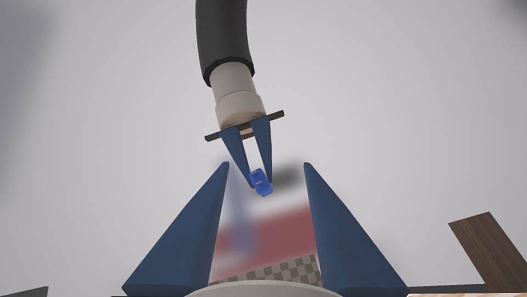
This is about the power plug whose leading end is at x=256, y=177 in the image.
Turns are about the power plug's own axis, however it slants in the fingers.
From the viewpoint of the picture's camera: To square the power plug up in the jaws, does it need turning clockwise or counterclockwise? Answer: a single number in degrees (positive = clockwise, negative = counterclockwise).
10
